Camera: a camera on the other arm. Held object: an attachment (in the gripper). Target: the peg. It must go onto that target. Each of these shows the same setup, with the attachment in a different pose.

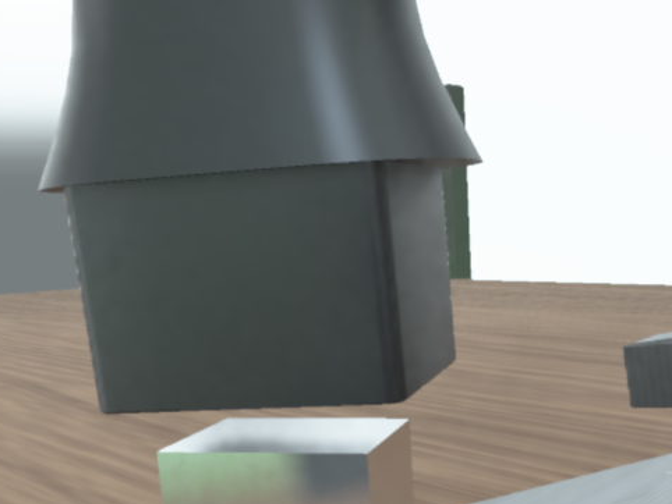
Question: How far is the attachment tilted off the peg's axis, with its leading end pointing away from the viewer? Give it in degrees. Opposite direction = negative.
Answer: 0
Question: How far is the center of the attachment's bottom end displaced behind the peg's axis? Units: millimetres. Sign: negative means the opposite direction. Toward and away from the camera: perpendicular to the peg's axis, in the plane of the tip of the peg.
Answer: 2
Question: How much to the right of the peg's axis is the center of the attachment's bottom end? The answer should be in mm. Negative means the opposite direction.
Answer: 1
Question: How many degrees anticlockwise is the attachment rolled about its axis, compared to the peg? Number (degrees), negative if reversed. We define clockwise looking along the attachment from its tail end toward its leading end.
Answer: 0
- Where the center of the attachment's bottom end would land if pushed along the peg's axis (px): [296, 430]

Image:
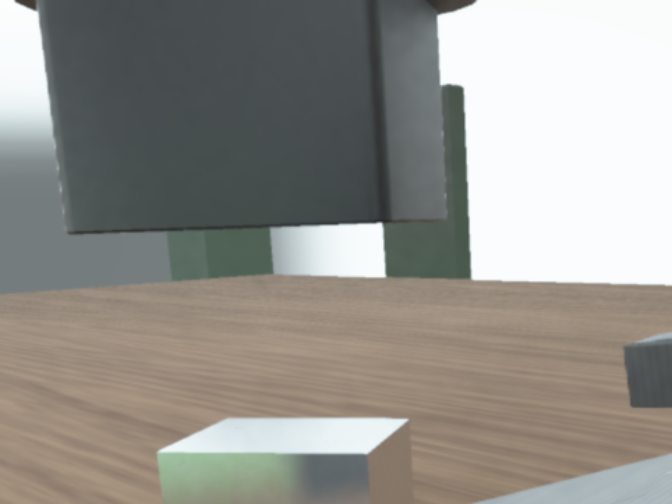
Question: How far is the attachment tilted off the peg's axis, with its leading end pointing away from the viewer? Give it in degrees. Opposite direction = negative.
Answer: 0
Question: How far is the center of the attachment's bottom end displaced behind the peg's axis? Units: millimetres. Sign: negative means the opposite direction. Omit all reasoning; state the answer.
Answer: 0
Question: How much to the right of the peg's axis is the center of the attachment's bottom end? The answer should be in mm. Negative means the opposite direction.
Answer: 0
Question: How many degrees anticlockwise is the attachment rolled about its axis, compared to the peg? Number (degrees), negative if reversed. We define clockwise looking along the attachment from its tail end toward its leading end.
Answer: 0
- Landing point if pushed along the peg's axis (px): [290, 434]

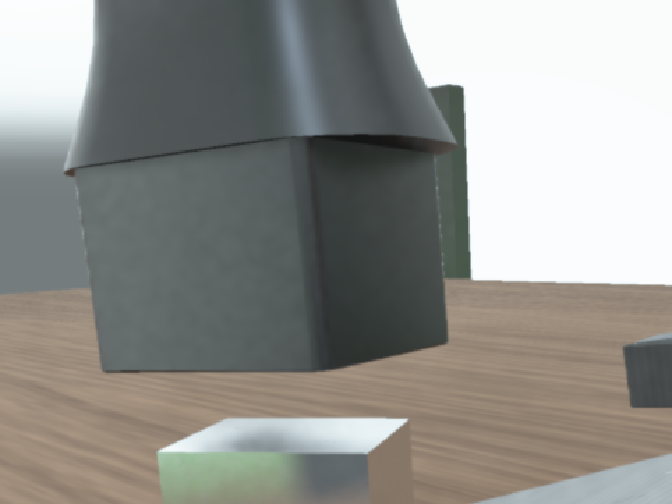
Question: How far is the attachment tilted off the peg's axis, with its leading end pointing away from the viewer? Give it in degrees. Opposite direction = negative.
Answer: -2
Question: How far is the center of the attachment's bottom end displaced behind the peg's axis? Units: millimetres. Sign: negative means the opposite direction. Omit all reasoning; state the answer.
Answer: 10
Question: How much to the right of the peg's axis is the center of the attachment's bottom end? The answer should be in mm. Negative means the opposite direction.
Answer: 0
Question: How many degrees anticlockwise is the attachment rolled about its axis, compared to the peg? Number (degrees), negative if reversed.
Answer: -17
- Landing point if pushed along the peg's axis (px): [286, 418]

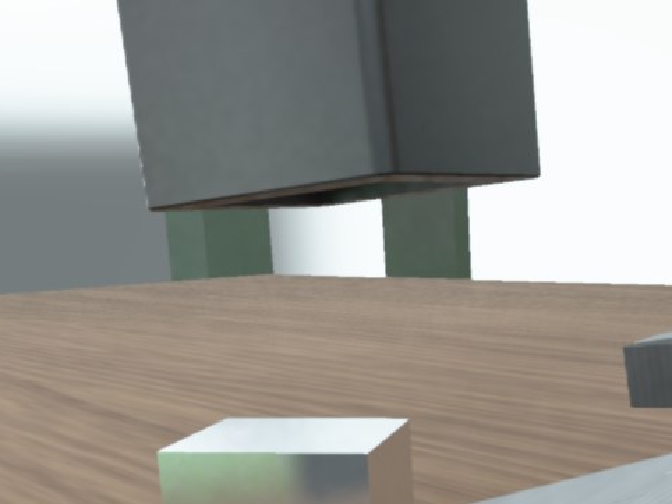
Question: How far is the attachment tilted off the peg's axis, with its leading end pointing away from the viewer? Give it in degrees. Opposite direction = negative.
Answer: -2
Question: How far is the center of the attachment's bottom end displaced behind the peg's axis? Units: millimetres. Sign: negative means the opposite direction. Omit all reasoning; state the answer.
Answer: -4
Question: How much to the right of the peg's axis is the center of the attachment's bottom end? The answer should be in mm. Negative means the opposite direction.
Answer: 8
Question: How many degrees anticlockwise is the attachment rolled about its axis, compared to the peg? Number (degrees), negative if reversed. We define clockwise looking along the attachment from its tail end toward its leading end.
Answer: -23
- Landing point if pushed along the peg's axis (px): [363, 436]
